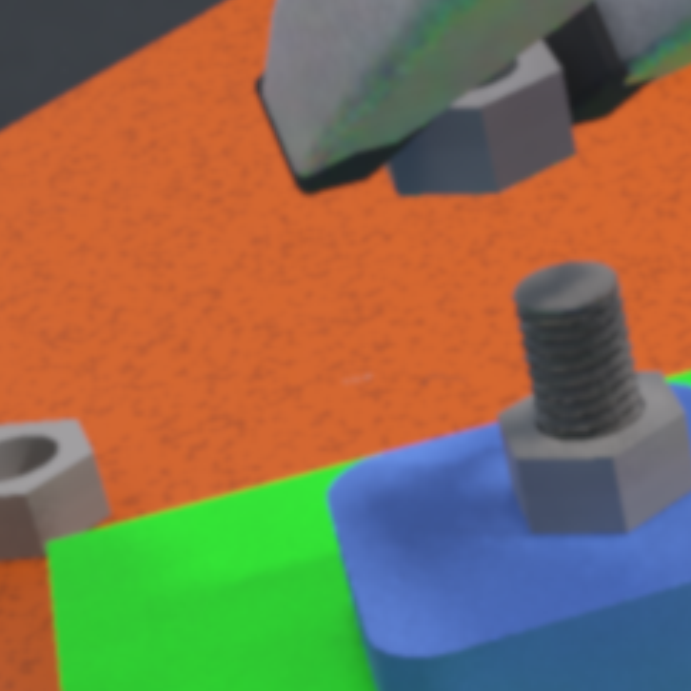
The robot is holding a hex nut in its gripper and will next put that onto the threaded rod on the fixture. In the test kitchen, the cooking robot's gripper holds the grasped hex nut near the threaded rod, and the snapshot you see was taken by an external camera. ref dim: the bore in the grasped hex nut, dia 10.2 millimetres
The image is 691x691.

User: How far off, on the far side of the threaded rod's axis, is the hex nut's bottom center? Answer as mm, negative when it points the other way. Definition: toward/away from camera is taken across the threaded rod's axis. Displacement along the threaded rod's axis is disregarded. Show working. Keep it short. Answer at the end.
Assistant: Bottom at (478, 158), threaded rod at (565, 283)
Gap along the axis ≈ 12.7 mm
Pushed straight on, it lands at (504, 283)
Its miss has a component of 11.6 px farther from the camera
Scale that way ≈ 4.62 px/mm
Offset = 11.6 / 4.62 = 2.5 mm
=> 2.5
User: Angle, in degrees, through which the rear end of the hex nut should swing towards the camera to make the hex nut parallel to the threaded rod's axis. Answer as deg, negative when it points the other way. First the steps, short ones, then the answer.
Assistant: If it were straight, the hex nut would be seen about 68° from end-on
It's seen about 68° from end-on
Its rear end leans 68 - 68 = 0°
=> 0
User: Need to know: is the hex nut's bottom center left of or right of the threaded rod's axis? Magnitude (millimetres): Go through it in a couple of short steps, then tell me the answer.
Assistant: Bottom at (478, 158), threaded rod at (565, 283)
Gap along the axis ≈ 12.7 mm
Pushed straight on, it lands at (504, 283)
Its miss has a component of 59.5 px left
Scale that way ≈ 11.15 px/mm
Offset = 59.5 / 11.15 = 5.3 mm
=> left, 5.3 mm
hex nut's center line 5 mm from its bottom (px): (468, 108)
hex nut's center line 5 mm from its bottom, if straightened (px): (468, 108)
